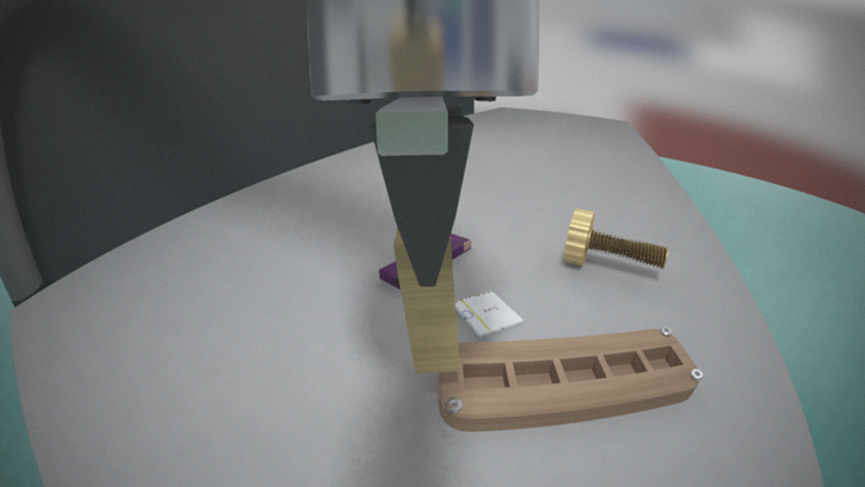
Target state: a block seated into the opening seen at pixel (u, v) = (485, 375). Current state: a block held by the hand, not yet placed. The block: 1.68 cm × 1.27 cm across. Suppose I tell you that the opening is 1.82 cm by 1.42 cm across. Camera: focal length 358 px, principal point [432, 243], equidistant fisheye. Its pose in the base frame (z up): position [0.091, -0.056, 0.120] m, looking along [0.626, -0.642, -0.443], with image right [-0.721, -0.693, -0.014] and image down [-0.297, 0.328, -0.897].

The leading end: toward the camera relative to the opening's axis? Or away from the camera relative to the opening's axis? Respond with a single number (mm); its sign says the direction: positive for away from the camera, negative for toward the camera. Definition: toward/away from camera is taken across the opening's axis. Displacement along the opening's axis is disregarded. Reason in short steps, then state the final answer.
Leading end at [437, 360], opening at [485, 375]
Gap along the axis ≈ 9.7 mm
Pushed straight in, it lands at [437, 377]
Its miss has a component of 4.0 px toward the camera
Scale that way ≈ 1.77 px/mm
Offset = 4.0 / 1.77 = 2.3 mm
Answer: -2.3
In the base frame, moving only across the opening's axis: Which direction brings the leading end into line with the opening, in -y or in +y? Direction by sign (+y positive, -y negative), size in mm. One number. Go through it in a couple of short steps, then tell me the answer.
Move right ≈ 19.5 mm, along [-0.79, -0.61, 0.00]
Move away from the camera ≈ 2.2 mm, along [0.61, -0.79, 0.00]
y: 19.5 × -0.61 + 2.2 × -0.79 = -13.6 mm
Answer: -13.6
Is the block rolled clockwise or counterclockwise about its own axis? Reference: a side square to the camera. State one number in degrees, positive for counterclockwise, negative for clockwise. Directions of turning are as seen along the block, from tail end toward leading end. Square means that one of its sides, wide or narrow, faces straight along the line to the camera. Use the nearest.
-5
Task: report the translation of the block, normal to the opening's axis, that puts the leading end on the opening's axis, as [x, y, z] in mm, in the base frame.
[-14.0, -13.7, 0.0]
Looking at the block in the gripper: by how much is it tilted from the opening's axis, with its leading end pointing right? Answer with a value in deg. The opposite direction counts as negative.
4
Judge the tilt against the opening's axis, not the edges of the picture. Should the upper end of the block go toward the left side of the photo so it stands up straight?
No
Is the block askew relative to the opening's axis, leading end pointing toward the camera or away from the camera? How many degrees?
Away, 1 degree
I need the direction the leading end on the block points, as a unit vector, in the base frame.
[-0.05, -0.07, -1.00]
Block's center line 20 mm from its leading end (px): [433, 322]
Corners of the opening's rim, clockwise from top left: [462, 364], [504, 362], [509, 387], [464, 389]
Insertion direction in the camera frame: [0.01, 0.90, 0.44]
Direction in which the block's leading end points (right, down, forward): [0.09, 0.89, 0.45]
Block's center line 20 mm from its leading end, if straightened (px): [437, 321]
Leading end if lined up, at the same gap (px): [487, 359]
